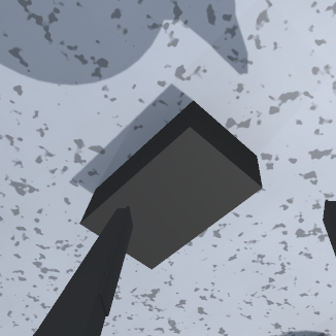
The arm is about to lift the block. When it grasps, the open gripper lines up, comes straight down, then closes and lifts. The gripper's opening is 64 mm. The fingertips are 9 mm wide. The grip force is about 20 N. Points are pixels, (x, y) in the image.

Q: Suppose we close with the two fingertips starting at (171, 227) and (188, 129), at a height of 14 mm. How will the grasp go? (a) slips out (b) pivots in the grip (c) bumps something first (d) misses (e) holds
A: c
